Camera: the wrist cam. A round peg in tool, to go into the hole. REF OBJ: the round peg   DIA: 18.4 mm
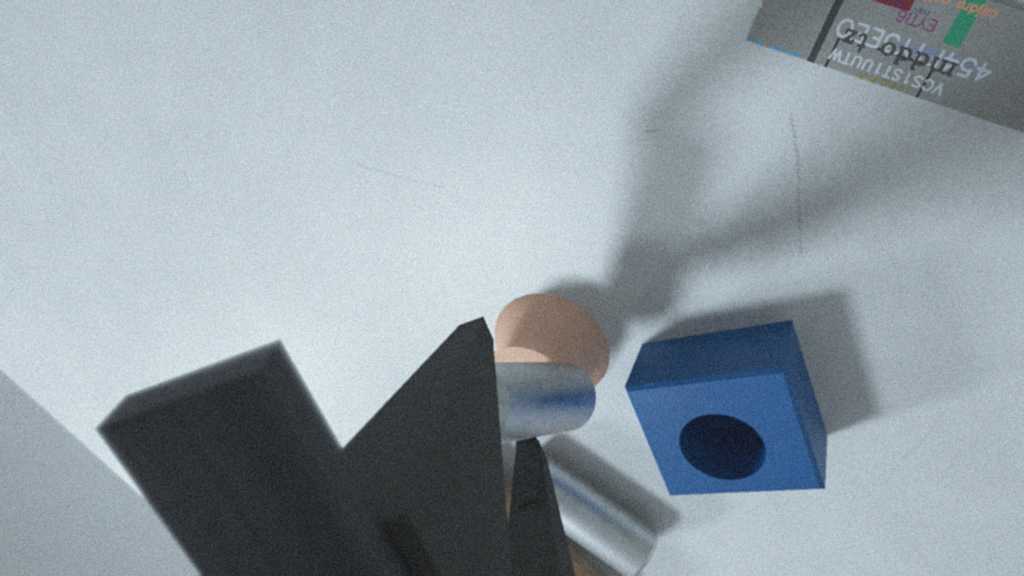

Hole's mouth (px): [721, 447]
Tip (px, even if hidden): [567, 396]
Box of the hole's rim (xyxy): [679, 413, 765, 479]
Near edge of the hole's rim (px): [735, 417]
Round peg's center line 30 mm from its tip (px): [511, 401]
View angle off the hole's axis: 42 degrees
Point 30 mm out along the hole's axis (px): [703, 532]
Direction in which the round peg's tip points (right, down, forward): [0.51, 0.08, 0.86]
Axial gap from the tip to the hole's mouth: 4.4 mm
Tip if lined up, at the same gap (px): [719, 458]
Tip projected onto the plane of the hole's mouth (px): [572, 386]
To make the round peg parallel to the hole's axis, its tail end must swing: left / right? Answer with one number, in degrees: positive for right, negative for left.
+17
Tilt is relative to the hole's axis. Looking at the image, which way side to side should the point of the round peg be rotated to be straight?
Left
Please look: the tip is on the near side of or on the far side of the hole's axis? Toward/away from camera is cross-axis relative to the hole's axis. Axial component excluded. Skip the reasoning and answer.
Near side
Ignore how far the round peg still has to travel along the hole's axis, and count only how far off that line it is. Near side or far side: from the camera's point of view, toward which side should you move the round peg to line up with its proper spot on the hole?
Far side
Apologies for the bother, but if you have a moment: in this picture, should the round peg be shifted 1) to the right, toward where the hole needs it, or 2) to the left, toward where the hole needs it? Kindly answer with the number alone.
1
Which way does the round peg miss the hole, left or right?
left
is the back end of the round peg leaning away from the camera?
no
